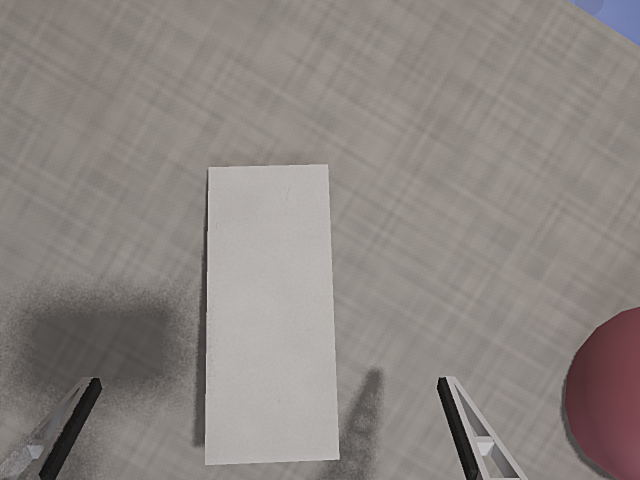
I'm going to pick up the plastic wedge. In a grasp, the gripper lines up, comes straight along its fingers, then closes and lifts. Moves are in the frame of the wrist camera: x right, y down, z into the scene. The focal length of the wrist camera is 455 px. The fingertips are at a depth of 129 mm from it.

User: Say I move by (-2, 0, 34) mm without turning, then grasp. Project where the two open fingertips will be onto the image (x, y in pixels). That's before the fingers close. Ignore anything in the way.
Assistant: (141, 351) and (406, 351)

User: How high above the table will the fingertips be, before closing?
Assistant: 5 mm

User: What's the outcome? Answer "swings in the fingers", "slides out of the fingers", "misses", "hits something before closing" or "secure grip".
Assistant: secure grip
